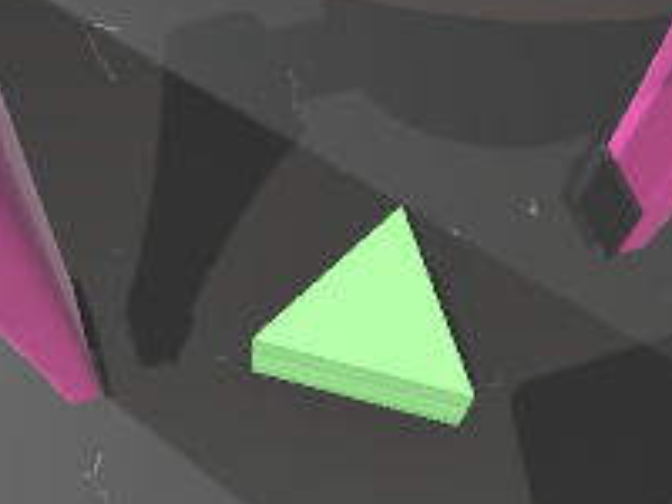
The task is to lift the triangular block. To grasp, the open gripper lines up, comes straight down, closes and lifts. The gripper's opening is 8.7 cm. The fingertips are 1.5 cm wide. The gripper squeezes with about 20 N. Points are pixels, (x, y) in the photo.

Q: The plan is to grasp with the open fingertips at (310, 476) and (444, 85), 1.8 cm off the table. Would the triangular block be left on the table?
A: Yes
